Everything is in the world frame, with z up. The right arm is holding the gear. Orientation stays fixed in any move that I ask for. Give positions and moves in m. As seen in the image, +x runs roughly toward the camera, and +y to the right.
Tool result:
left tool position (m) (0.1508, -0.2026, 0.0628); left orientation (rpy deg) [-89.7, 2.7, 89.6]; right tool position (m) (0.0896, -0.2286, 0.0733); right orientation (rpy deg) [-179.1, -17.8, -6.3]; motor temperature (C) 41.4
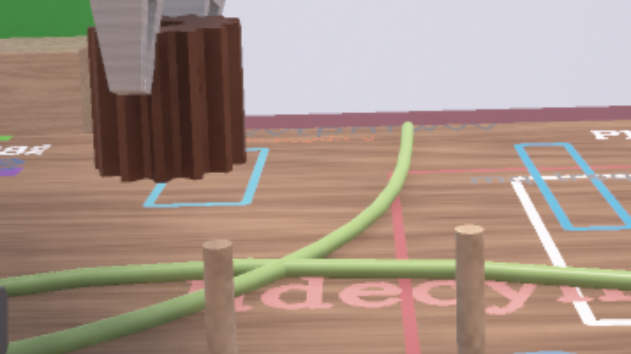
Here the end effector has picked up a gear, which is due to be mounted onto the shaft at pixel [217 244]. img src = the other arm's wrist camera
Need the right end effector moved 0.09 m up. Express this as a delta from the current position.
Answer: (0.0000, 0.0000, 0.0900)
